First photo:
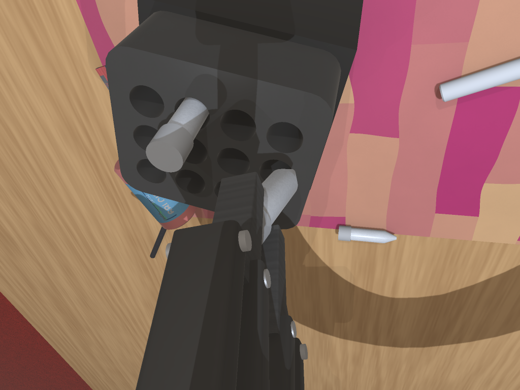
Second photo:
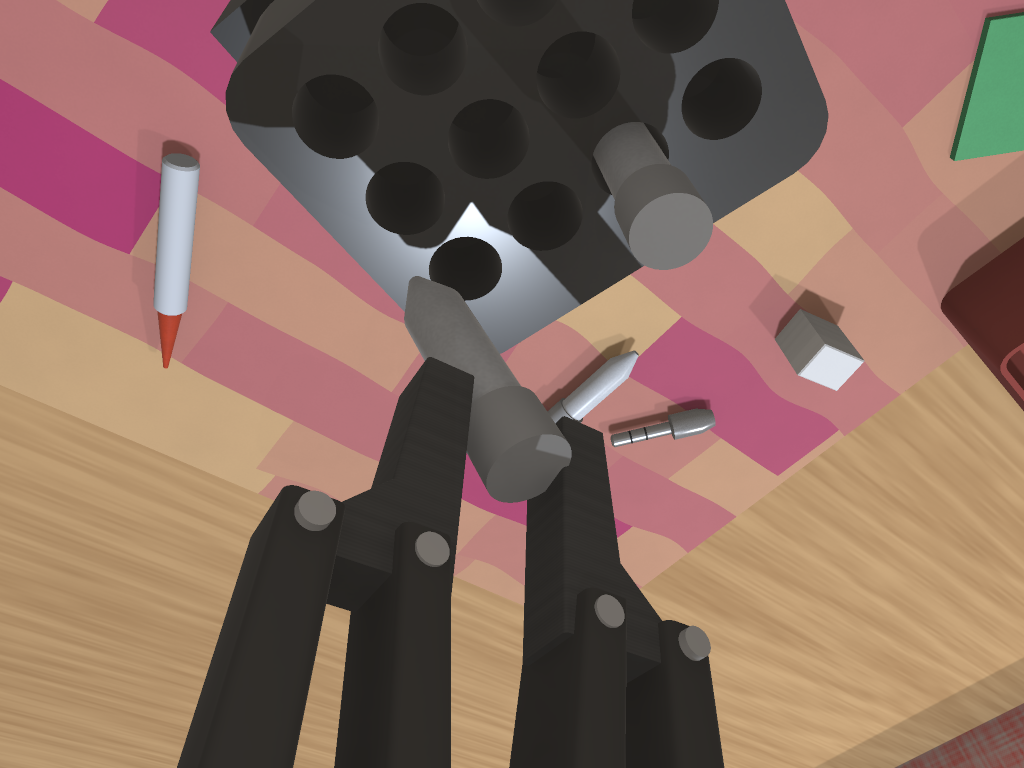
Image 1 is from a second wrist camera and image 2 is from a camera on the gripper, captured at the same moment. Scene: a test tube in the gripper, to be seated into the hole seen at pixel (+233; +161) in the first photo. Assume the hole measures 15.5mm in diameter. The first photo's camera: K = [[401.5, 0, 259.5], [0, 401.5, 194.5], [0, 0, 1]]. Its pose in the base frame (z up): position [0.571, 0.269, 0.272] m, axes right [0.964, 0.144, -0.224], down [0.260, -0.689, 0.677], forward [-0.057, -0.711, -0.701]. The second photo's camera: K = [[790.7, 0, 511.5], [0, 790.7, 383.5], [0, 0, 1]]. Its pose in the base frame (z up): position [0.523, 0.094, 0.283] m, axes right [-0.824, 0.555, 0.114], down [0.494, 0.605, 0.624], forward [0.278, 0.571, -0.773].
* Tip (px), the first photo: (292, 172)
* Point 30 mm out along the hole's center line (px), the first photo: (213, 208)
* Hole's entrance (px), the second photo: (488, 140)
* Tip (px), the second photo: (415, 282)
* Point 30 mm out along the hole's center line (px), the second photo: (506, 212)
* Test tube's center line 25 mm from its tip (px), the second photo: (462, 358)
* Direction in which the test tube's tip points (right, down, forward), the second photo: [-0.41, -0.62, 0.67]
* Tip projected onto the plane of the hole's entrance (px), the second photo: (414, 257)
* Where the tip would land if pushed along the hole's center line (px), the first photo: (295, 157)

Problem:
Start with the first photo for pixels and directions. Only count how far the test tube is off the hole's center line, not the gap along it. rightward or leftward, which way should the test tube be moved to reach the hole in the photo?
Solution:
leftward

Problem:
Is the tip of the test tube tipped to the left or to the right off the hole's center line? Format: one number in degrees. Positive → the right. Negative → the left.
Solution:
14

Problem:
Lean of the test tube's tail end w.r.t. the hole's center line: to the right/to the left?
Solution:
Left

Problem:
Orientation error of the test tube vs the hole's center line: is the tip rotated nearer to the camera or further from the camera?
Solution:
Further

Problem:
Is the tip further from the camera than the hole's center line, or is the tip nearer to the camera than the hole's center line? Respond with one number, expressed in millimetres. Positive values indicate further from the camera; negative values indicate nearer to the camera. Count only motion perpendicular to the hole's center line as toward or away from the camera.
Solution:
-14.1

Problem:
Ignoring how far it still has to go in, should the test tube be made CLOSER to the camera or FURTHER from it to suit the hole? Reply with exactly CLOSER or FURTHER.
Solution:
FURTHER

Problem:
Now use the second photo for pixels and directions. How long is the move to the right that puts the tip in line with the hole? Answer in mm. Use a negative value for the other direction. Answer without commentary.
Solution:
17.3

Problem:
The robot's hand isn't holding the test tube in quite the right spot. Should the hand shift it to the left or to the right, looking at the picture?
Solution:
It should shift it to the right.
